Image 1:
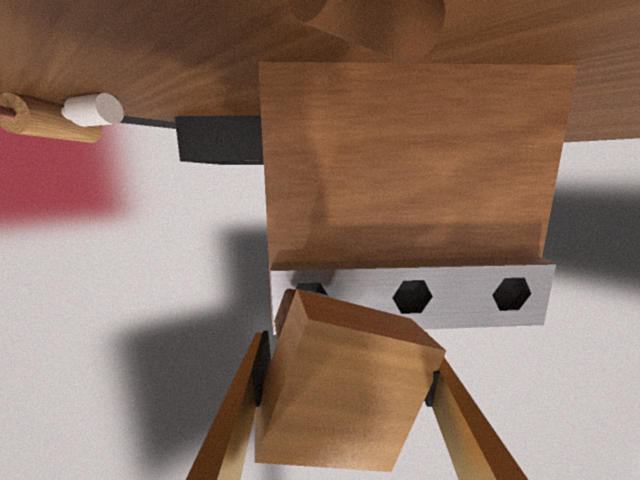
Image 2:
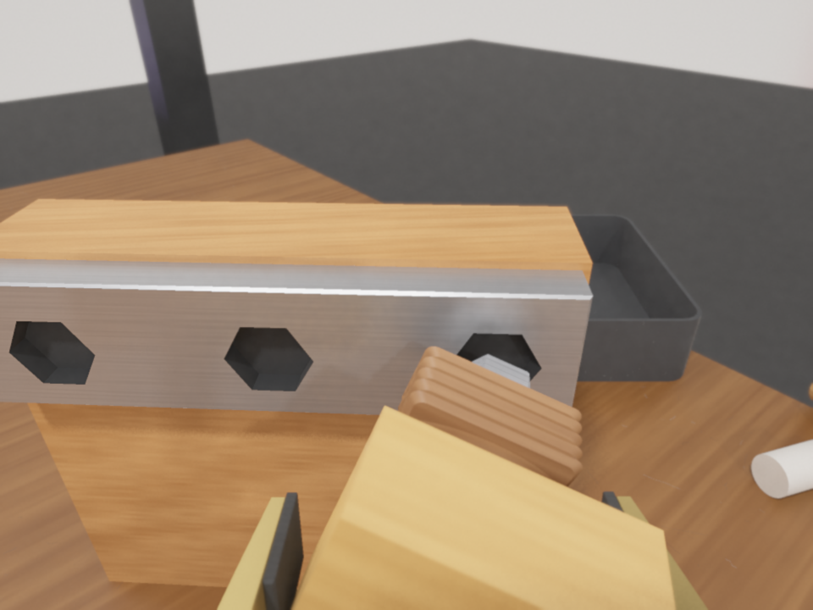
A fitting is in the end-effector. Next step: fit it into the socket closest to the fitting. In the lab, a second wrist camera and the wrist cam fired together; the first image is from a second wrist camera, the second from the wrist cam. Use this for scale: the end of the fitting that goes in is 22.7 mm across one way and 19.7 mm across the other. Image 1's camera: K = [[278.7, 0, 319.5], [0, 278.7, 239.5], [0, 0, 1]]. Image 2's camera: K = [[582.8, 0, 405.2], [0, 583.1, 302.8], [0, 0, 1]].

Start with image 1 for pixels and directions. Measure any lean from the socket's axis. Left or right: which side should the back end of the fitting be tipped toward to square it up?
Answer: Left

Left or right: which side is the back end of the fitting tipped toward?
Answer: Right

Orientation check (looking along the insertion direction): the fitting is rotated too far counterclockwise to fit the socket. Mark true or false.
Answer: False

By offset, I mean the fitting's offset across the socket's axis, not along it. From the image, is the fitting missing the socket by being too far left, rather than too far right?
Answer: No
